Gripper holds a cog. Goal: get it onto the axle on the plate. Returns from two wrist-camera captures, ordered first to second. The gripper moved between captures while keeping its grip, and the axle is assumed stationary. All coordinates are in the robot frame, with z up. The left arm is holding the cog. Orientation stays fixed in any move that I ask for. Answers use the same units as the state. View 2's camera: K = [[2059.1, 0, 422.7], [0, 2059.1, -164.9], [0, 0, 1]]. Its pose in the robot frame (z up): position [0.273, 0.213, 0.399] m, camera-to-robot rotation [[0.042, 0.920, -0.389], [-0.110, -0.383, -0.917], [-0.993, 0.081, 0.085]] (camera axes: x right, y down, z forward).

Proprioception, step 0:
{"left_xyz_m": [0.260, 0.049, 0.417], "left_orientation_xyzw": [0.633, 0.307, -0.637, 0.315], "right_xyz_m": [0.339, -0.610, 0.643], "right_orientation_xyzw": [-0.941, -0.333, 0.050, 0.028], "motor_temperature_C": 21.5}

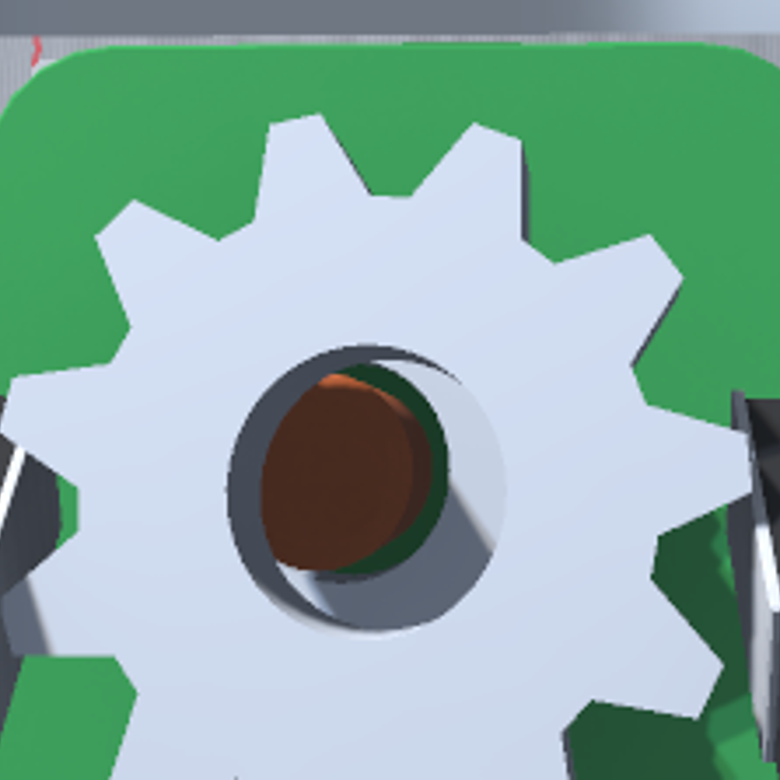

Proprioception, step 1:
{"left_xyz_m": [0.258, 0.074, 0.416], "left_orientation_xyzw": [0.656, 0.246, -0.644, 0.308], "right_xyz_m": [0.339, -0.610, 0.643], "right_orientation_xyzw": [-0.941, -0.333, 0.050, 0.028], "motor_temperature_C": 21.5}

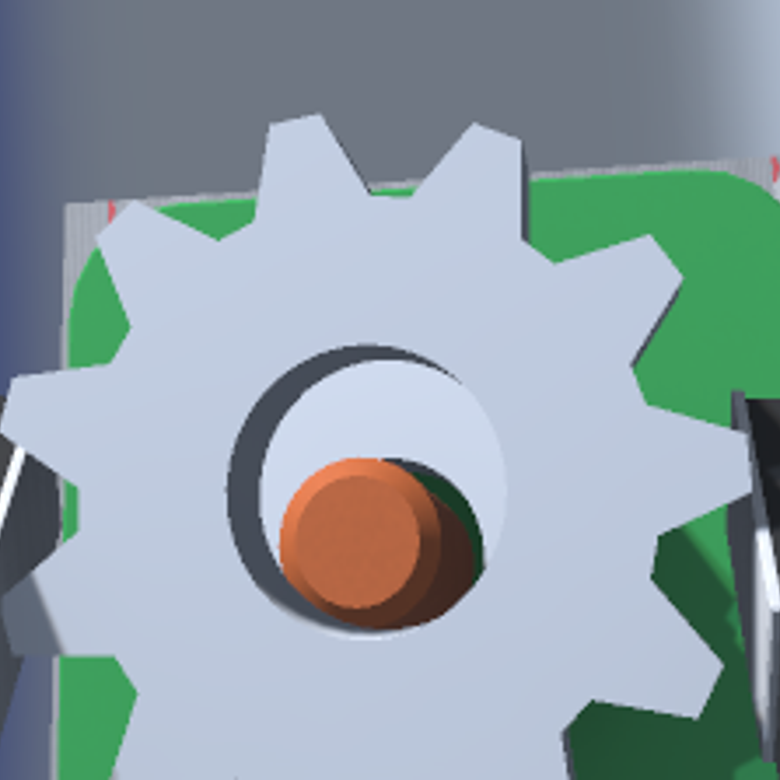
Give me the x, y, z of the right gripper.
[0.339, -0.610, 0.643]
